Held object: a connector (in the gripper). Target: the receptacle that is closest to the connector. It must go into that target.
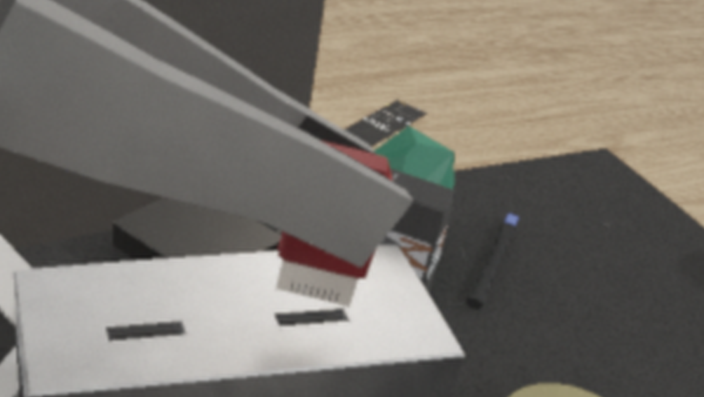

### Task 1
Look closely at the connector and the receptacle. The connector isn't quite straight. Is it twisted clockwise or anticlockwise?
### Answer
clockwise
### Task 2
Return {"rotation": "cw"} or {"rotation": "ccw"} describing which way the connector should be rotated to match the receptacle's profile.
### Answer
{"rotation": "ccw"}
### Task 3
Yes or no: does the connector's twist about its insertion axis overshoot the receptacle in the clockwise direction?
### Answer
Yes
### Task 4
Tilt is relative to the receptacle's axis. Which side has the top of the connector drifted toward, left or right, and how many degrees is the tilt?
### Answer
Right, 4.7°
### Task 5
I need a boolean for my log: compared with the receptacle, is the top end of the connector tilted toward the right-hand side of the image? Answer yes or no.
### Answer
yes
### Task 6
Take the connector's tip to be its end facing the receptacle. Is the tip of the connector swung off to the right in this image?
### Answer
No.
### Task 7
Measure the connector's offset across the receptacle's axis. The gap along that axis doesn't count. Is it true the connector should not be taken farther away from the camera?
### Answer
No
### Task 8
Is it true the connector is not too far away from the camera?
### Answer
Yes
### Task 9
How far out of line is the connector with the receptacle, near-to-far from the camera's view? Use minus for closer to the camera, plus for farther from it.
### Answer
-2.7 mm
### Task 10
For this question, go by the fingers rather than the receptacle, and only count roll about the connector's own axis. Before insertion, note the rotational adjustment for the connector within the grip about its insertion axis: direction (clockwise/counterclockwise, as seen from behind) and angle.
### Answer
Counterclockwise, 22.1°
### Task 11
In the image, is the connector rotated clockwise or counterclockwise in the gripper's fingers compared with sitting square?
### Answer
clockwise
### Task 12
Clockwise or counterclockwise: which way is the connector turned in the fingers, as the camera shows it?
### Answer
clockwise
